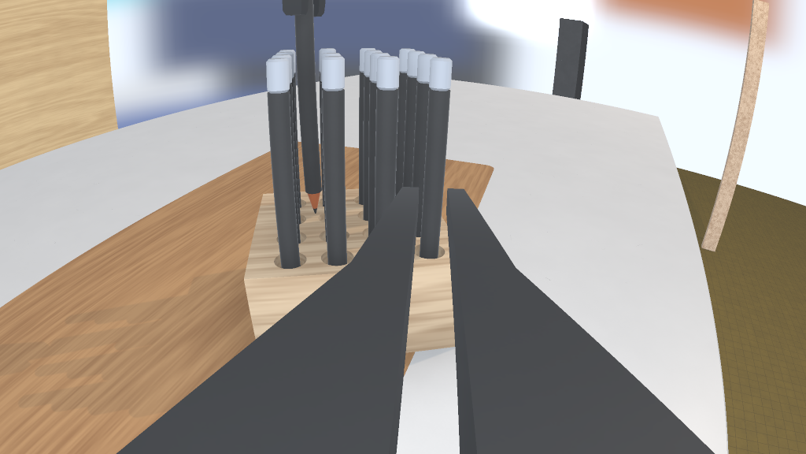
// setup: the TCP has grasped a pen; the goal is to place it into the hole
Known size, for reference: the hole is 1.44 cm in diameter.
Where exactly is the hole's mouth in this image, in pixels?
(332, 217)
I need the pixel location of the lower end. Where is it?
(315, 213)
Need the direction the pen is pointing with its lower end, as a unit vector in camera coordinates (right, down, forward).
[-0.02, 0.87, 0.50]
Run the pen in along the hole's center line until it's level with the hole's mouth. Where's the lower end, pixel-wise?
(315, 216)
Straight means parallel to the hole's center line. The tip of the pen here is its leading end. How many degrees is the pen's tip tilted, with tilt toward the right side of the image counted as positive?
2°
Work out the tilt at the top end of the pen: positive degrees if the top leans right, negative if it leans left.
-2°
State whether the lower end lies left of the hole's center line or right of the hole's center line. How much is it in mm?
left, 8.6 mm
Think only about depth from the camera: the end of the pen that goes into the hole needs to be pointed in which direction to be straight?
Toward the camera
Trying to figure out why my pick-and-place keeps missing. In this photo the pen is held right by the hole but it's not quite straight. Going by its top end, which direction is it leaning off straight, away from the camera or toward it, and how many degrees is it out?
Toward the camera, 3°
